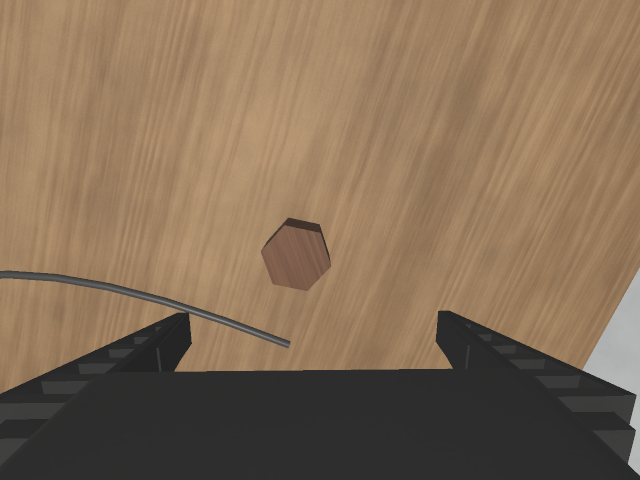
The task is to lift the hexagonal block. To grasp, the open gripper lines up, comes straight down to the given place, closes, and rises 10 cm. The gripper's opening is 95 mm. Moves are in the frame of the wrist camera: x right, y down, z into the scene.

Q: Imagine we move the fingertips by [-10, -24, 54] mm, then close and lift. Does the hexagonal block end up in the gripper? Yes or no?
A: Yes

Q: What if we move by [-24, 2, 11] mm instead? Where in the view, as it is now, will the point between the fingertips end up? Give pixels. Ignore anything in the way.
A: [257, 325]

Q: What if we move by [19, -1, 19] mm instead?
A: [358, 312]
